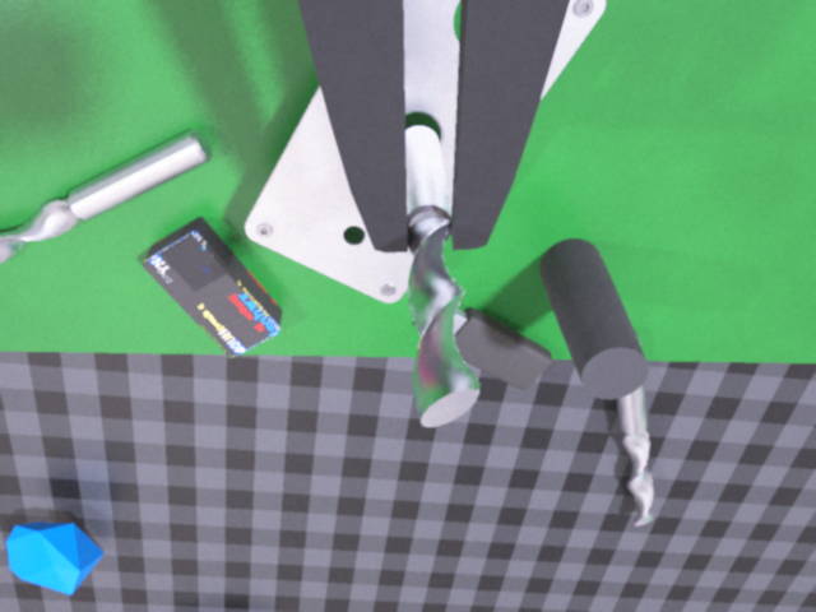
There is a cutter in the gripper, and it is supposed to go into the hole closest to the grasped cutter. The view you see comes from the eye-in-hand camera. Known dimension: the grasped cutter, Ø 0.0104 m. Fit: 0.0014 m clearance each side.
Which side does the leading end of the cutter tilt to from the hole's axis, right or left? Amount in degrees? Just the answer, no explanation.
0°
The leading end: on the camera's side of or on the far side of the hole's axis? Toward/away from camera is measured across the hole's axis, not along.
Camera's side
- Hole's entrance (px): (417, 136)
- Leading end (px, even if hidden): (418, 143)
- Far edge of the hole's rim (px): (420, 159)
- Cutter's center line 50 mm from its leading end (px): (429, 239)
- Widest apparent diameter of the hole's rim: 49 px
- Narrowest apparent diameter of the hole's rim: 46 px
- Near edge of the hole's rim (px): (413, 113)
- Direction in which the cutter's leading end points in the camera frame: [-0.03, -0.57, 0.82]
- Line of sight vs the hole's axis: 22°
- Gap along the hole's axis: 7.9 mm
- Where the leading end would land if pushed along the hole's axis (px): (417, 132)
